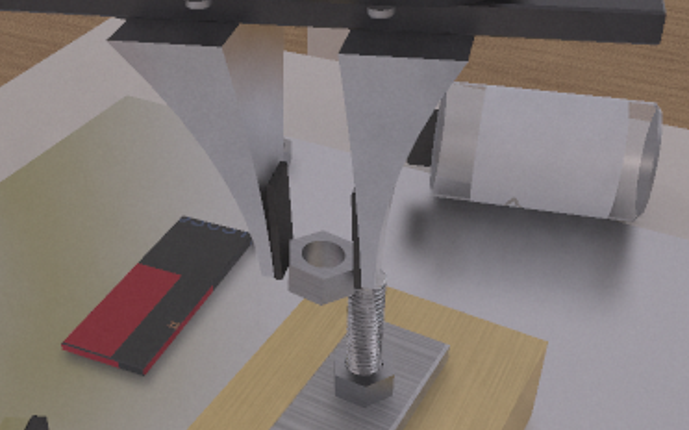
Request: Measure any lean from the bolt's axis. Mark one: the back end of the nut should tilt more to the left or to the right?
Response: left
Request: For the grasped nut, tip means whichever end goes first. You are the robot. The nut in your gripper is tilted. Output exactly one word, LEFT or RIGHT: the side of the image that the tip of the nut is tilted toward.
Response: LEFT
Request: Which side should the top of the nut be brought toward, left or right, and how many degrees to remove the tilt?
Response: Left, 5°
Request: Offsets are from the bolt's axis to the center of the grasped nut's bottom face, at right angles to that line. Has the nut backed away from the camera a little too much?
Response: No
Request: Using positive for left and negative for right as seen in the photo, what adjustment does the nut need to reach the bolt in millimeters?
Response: -11.6 mm
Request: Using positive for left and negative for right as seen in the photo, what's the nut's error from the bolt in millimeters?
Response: +11.6 mm
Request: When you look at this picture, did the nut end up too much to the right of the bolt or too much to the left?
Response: left
